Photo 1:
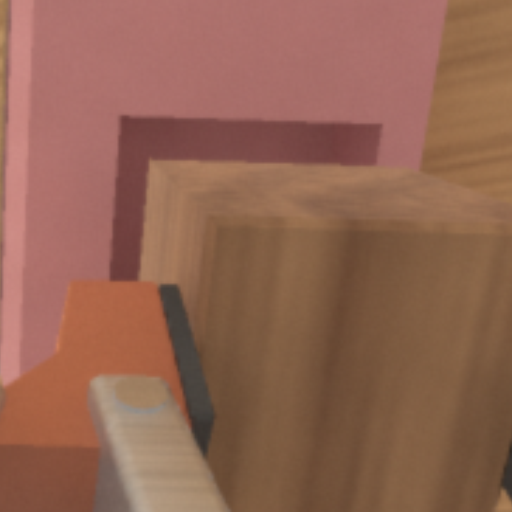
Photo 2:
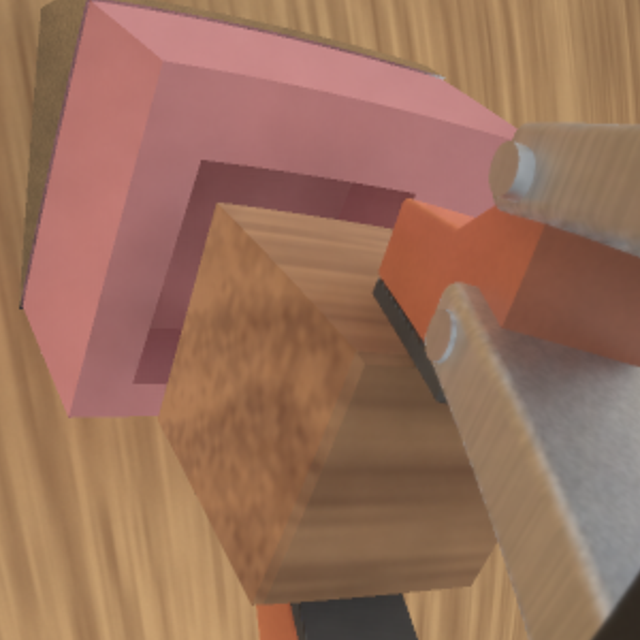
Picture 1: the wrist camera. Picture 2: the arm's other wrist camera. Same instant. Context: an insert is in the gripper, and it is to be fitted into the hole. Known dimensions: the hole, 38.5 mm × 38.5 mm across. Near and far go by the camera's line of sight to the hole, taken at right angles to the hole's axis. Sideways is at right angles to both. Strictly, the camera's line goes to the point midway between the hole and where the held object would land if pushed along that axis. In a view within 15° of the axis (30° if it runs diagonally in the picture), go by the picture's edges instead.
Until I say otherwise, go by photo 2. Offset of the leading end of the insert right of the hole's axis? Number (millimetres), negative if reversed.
-2
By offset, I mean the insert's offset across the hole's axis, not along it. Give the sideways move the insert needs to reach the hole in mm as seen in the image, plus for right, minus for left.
+2 mm
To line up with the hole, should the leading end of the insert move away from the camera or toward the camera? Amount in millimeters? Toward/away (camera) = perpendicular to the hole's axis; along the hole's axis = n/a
away, 2 mm
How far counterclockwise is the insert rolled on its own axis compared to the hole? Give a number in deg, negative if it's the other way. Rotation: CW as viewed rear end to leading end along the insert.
0
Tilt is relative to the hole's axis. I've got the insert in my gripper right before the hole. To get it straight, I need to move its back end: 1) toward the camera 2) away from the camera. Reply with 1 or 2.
2
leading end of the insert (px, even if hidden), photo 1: [259, 287]
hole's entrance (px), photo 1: [238, 254]
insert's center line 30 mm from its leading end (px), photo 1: [330, 361]
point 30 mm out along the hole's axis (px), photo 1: [322, 297]
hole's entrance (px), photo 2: [276, 286]
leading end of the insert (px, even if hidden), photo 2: [290, 322]
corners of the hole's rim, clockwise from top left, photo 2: [201, 159], [416, 193], [330, 385], [132, 383]
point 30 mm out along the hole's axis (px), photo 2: [373, 410]
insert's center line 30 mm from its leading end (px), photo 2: [391, 446]
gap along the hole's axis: 10 mm
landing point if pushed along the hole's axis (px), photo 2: [261, 285]
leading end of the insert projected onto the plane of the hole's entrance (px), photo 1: [235, 273]
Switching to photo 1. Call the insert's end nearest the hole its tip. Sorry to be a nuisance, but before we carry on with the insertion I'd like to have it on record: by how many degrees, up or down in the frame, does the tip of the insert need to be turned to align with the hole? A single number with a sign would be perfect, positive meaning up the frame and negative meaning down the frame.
-6°
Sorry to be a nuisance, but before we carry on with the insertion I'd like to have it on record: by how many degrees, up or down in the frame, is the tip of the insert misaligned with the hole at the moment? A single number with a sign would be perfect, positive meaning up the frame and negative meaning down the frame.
+6°
